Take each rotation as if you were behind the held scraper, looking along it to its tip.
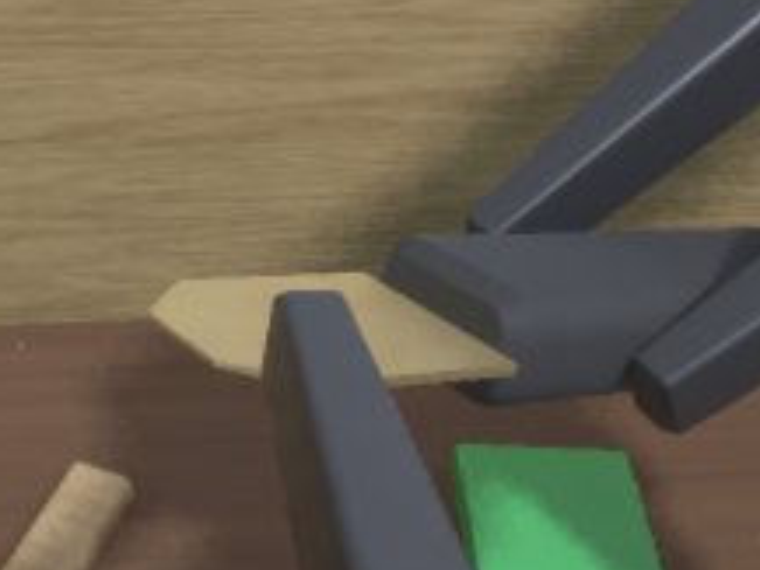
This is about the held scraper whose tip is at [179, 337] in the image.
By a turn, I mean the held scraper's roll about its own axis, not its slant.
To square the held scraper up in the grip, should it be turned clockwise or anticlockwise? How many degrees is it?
Anticlockwise, 11°
